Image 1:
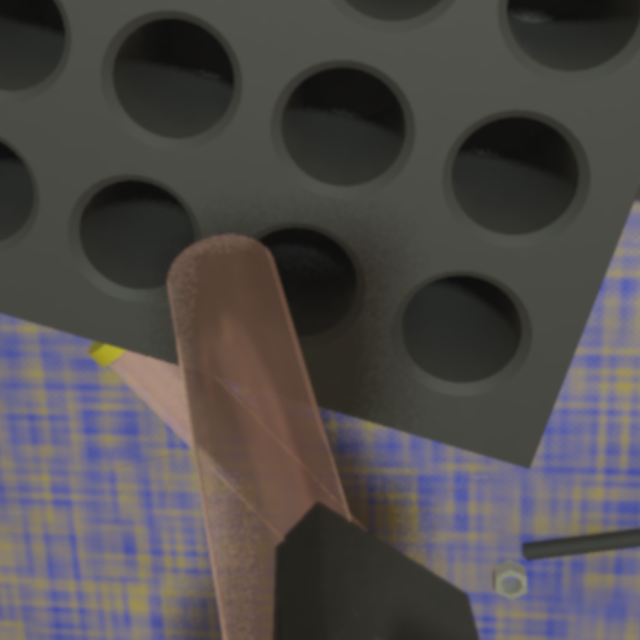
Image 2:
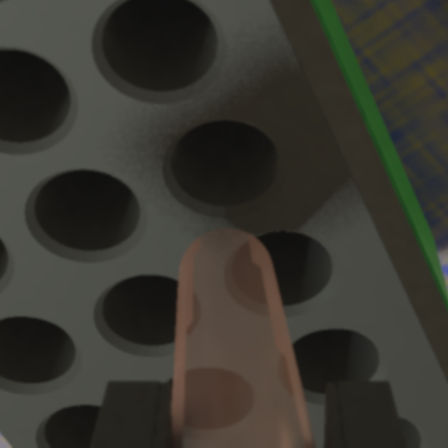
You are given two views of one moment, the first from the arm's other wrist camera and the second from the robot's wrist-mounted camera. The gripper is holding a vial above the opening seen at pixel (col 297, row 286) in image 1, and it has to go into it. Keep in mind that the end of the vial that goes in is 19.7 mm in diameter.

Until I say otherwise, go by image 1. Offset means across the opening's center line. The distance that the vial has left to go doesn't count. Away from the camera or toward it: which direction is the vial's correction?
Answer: Away from the camera.
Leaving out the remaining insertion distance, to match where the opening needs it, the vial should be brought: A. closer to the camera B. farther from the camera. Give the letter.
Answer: B
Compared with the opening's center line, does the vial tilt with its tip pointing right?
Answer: No
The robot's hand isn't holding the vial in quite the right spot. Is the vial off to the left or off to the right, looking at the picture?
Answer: It's off to the left.
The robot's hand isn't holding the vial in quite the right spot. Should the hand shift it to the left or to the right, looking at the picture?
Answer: It should shift it to the right.
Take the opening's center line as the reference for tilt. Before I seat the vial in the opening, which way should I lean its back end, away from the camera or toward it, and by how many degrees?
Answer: Toward the camera, by 12 degrees.
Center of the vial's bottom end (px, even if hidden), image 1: (220, 272)
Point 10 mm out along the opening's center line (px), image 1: (291, 310)
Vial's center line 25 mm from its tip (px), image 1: (245, 379)
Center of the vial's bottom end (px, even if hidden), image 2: (226, 273)
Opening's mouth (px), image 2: (225, 169)
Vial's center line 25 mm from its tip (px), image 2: (230, 323)
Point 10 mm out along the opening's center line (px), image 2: (224, 201)
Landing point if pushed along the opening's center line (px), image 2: (226, 224)
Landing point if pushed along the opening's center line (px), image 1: (234, 240)
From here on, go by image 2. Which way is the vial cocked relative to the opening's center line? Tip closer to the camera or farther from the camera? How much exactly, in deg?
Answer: 26 degrees farther
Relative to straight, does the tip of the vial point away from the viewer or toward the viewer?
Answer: away
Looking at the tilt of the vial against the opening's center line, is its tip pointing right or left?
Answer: Left
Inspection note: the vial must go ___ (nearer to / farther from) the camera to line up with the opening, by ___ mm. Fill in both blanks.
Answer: Nearer to, 15.3 mm
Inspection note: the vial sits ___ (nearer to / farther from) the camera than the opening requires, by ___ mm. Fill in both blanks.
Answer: Farther from, 15.3 mm
